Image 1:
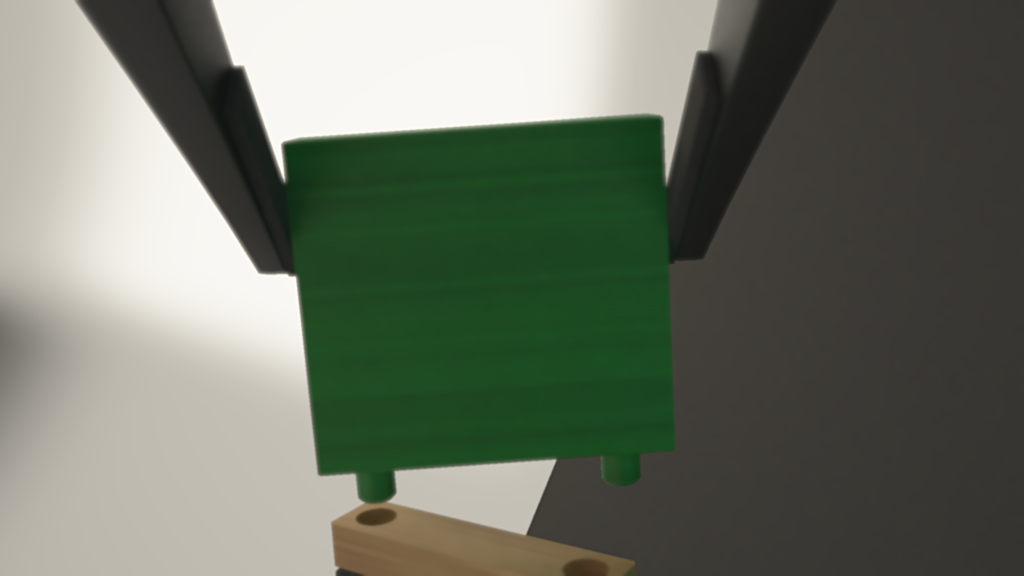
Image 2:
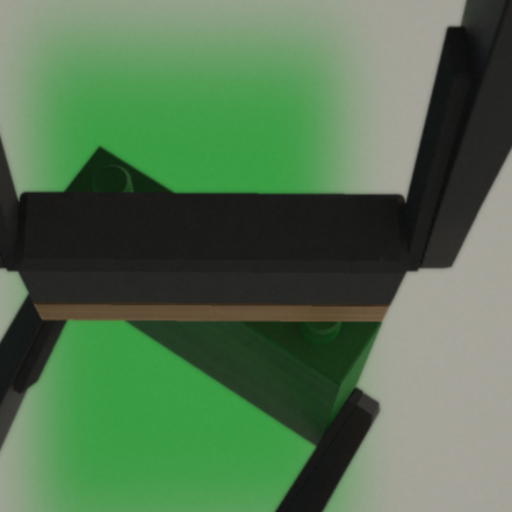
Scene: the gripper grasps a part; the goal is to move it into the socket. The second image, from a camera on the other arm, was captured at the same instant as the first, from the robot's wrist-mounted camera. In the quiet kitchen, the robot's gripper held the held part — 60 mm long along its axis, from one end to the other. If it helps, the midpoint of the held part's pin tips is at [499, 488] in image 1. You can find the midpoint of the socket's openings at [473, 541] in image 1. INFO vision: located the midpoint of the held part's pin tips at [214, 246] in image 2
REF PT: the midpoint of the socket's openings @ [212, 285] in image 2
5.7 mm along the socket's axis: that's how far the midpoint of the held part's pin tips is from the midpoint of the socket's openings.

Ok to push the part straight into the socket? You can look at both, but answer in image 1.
No. Twist the part 34° clockwise, as seen from its back end. Shift the part 4.7 mm left and 7.0 mm toward the camera. Then guide it straight in.

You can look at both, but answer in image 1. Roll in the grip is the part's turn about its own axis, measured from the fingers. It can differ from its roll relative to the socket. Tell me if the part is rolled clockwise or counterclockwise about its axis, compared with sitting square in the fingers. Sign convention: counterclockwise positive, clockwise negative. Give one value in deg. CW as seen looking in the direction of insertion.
0

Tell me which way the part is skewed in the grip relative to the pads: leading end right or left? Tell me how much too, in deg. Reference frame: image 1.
Right, 2°
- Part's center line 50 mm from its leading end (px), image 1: [477, 189]
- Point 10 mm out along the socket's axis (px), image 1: [470, 482]
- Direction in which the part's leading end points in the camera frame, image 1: [0.07, 0.98, 0.20]
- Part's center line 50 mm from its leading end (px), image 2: [219, 334]
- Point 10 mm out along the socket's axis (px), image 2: [212, 304]
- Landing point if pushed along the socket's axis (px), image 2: [214, 233]
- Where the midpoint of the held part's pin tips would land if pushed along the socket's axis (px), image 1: [501, 520]
